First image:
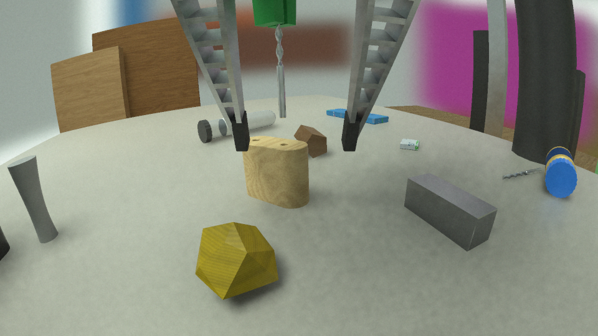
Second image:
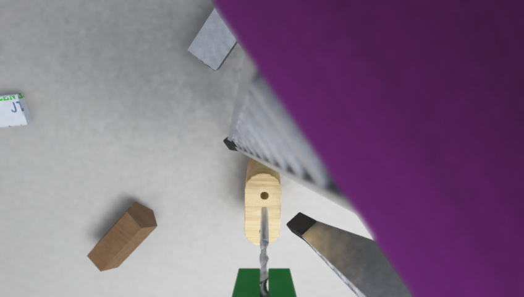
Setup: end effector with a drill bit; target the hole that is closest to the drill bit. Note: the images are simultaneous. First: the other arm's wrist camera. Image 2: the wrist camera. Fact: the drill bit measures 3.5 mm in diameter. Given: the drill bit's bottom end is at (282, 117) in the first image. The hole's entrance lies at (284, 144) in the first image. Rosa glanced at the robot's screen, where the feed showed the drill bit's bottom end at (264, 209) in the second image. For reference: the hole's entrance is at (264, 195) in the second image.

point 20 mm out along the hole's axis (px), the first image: (282, 105)
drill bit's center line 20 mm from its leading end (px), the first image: (280, 77)
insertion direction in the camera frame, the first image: [0.04, 0.93, 0.35]
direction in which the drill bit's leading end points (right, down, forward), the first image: [0.04, 0.93, 0.35]
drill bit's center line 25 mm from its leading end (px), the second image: (264, 241)
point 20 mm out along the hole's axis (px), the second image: (264, 216)
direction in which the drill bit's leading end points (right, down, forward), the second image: [0.00, -0.31, 0.95]
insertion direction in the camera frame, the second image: [0.00, -0.32, 0.95]
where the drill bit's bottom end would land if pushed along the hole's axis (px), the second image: (264, 195)
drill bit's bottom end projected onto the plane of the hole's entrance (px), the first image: (284, 144)
